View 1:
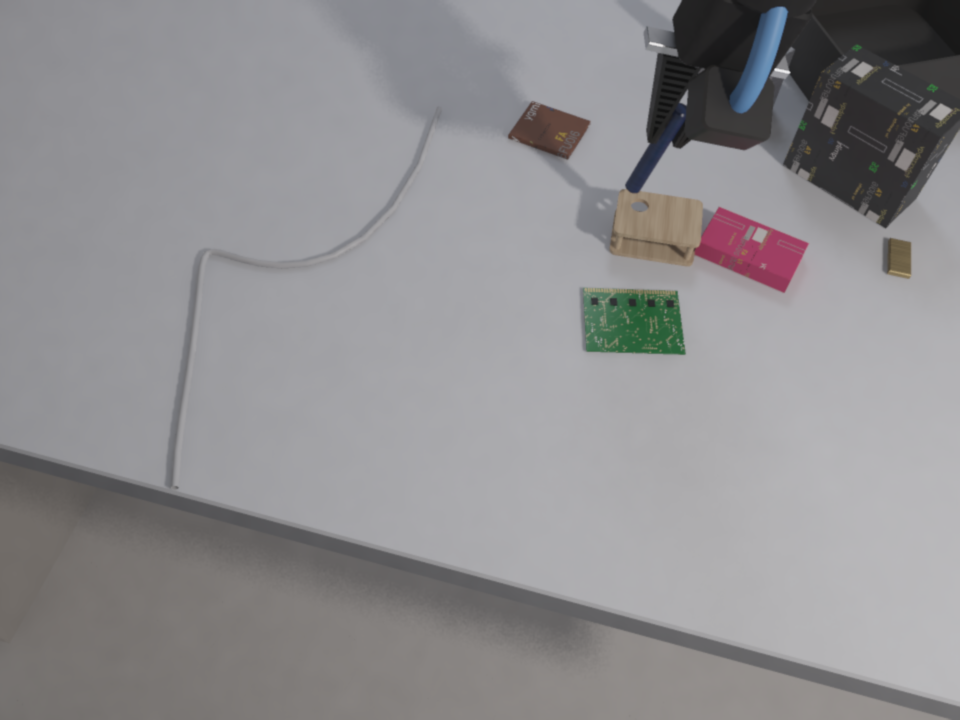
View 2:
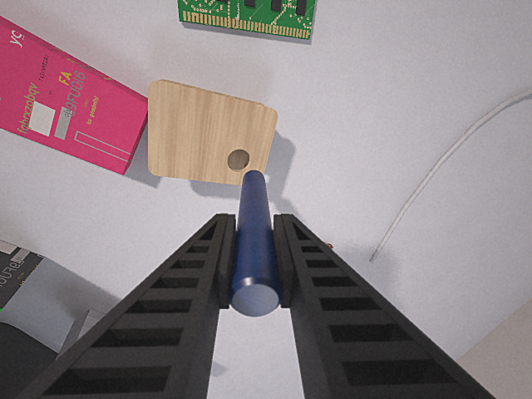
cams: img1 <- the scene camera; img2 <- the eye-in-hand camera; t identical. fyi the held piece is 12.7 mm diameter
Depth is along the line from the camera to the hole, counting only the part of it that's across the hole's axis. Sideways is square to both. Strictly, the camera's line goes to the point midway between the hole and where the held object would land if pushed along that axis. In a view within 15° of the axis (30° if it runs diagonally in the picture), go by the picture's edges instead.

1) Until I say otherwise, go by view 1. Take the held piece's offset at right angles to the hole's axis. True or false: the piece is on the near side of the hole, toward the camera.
False
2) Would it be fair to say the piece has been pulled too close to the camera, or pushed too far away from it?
pushed
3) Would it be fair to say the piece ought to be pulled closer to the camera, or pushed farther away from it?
pulled
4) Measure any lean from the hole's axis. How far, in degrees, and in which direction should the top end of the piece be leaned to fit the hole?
14° to the left
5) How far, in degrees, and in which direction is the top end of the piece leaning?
14° to the right
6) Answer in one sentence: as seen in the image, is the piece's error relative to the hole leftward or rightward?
Its error is leftward.
